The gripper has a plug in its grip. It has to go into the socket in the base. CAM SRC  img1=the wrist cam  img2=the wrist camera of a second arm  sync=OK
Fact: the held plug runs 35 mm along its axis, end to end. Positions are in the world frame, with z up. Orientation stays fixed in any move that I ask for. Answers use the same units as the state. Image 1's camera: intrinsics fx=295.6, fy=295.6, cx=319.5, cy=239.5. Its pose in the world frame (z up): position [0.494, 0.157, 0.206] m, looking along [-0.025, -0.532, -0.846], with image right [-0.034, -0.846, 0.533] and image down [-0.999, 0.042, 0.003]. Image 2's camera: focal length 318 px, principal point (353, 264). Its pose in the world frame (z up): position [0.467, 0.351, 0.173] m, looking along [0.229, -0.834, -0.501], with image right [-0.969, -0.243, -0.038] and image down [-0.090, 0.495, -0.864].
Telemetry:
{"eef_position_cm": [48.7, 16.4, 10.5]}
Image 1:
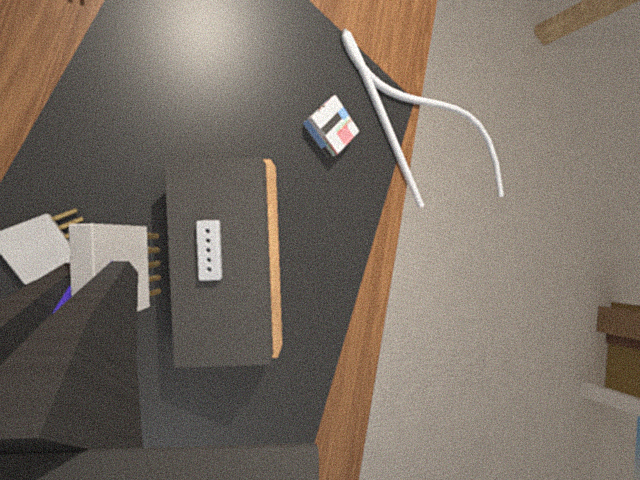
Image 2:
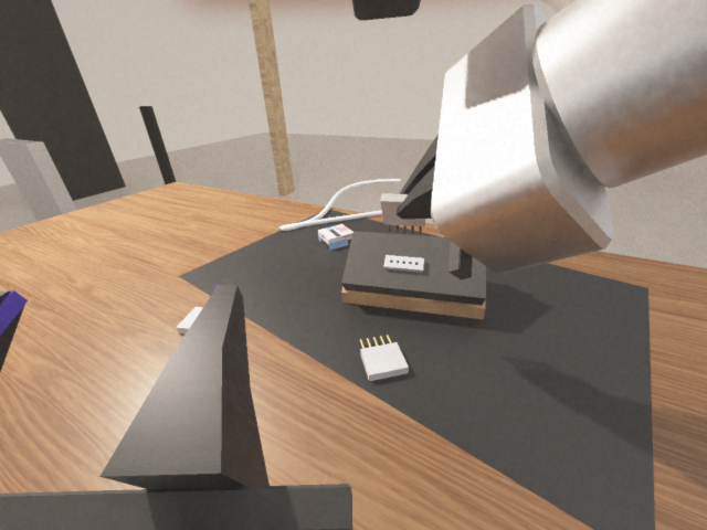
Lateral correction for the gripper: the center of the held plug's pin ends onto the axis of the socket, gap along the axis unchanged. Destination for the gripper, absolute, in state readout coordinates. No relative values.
[48.9, 16.3, 10.6]
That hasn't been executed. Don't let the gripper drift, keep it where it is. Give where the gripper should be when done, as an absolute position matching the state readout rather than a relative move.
[48.7, 16.4, 10.5]
